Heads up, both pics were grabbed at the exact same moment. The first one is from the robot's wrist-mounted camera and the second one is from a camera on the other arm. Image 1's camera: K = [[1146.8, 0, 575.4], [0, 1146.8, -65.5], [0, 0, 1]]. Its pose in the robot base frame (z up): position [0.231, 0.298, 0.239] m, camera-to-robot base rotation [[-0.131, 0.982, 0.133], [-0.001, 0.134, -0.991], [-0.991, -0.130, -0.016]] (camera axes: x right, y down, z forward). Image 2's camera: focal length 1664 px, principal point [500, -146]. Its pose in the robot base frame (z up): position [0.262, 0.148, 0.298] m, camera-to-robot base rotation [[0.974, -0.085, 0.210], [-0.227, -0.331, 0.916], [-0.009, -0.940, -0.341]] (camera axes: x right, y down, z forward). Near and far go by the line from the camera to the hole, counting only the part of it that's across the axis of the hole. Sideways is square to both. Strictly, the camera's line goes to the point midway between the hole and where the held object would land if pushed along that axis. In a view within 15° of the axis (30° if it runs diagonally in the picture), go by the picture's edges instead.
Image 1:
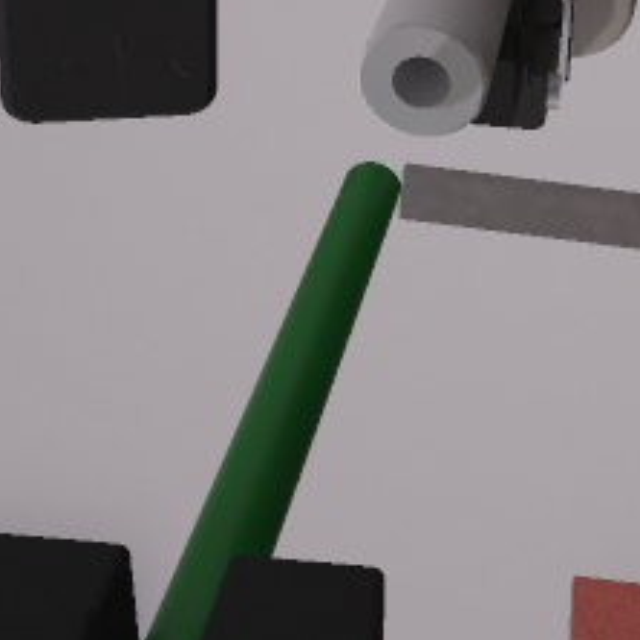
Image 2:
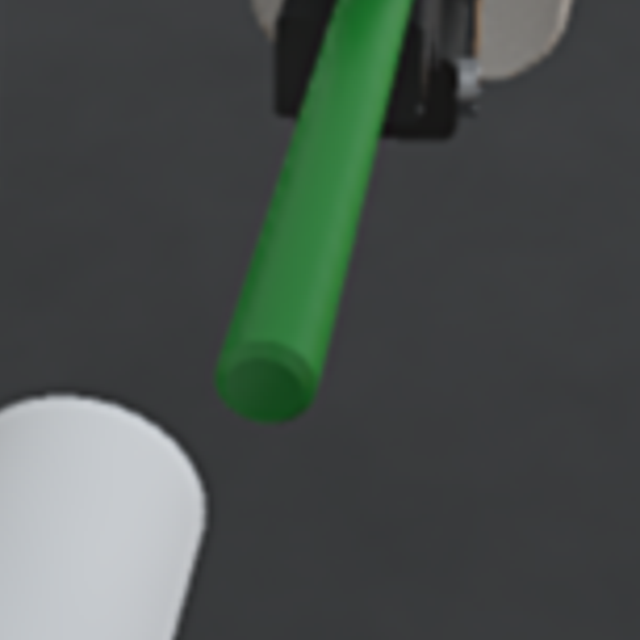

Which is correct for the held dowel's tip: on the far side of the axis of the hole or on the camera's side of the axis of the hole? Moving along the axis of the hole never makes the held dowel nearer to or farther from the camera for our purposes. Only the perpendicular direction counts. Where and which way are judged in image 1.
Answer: far side
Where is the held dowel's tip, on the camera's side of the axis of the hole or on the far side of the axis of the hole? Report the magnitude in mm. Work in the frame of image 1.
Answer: far side, 7.8 mm
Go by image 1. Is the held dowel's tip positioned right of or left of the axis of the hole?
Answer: left
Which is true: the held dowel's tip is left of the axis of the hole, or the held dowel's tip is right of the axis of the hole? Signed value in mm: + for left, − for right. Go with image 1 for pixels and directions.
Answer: 0.8
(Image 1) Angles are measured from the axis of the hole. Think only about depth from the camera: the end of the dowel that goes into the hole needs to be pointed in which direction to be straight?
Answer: Away from the camera
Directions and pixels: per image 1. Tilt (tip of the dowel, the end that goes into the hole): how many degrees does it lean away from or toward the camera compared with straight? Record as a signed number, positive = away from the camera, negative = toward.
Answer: -2°
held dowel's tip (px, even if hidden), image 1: [374, 181]
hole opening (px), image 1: [421, 82]
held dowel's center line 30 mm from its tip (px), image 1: [249, 500]
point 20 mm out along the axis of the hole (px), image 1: [364, 238]
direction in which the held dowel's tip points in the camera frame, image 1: [0.08, -0.40, 0.91]
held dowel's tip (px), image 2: [263, 390]
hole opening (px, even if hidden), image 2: [80, 495]
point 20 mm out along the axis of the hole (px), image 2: [180, 226]
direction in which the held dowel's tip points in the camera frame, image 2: [-0.06, 0.38, -0.92]
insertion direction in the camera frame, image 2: [-0.04, 0.36, -0.93]
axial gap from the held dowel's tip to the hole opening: 3.8 mm
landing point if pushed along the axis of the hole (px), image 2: [248, 450]
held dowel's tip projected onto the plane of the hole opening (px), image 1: [384, 155]
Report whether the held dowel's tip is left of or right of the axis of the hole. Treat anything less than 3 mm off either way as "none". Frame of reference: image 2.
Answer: right
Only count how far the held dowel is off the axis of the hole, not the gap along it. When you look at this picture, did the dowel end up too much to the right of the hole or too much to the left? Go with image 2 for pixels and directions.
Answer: right
